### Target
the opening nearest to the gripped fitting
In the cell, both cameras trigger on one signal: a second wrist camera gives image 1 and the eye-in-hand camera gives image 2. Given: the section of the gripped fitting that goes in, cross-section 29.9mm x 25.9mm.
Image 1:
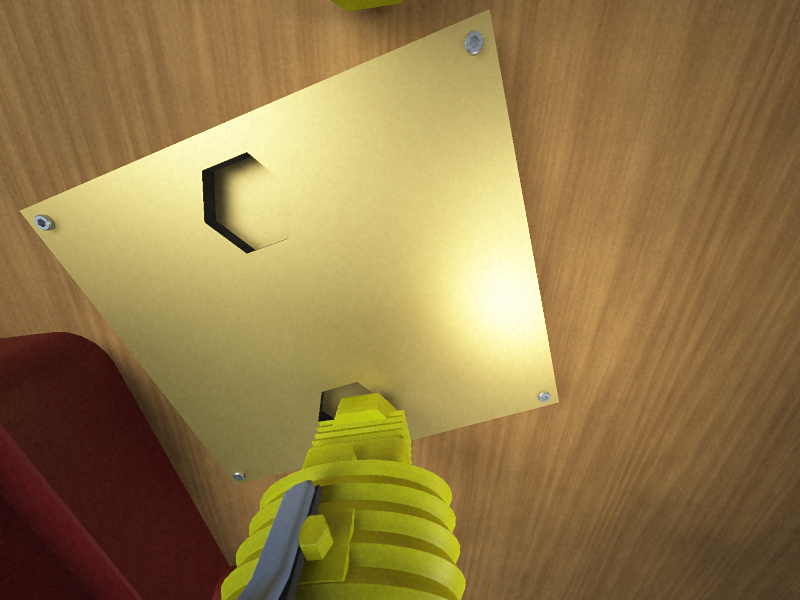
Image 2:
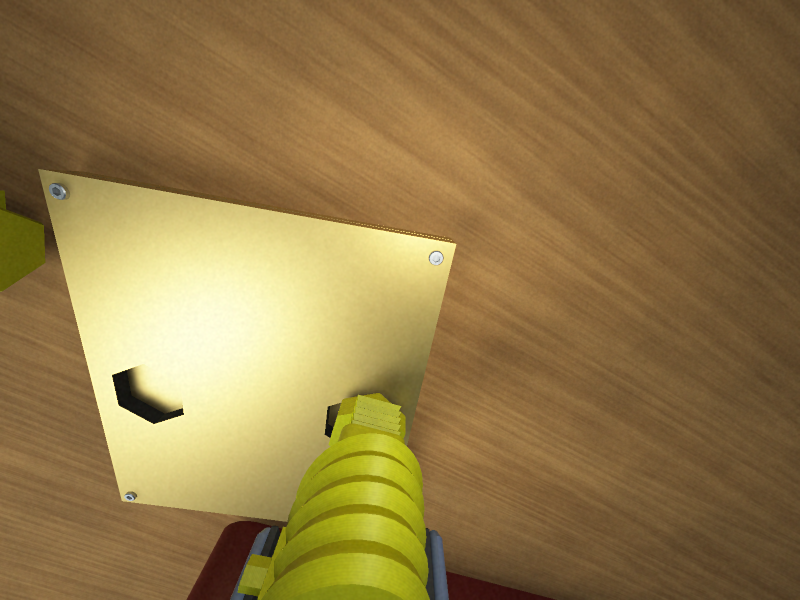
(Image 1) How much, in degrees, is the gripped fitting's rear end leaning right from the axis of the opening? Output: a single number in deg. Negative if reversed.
-1

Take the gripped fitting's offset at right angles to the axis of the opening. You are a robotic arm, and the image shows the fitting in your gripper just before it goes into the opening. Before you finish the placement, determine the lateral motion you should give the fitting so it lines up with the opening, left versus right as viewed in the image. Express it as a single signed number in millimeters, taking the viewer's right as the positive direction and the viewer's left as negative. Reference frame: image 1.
-6.8 mm

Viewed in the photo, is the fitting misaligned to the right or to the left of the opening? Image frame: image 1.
Right

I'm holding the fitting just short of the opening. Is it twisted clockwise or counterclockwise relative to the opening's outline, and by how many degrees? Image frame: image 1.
Clockwise, 8 degrees.

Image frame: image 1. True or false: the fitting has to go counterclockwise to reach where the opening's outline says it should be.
True.

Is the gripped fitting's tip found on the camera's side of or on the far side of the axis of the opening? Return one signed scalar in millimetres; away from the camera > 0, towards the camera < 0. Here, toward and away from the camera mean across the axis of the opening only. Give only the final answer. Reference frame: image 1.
1.3

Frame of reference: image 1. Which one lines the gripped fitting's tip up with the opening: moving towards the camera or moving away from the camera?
towards

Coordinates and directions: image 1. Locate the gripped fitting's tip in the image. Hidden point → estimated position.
(367, 419)

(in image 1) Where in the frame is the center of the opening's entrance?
(351, 411)

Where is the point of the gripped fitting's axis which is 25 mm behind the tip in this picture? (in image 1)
(358, 477)

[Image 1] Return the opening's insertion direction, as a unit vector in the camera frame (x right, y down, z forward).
[0.00, -0.36, 0.93]

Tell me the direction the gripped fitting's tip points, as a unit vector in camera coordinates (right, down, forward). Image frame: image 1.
[0.01, -0.37, 0.93]

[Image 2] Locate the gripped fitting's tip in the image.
(369, 419)

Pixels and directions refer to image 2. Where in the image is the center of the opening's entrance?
(357, 425)

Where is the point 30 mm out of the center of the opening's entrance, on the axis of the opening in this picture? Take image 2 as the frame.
(343, 497)

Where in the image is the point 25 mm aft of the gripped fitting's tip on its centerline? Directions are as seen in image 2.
(360, 477)

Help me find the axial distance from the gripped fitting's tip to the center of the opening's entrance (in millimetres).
1.3

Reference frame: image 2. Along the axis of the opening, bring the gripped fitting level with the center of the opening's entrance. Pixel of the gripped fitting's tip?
(369, 417)

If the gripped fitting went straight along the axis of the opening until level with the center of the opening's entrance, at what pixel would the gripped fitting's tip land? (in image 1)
(368, 416)

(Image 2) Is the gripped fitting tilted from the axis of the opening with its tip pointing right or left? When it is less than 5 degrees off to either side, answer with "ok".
ok

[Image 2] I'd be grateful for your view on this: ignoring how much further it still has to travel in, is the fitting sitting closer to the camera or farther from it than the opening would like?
closer

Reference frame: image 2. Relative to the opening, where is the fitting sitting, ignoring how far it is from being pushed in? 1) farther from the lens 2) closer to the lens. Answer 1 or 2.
2
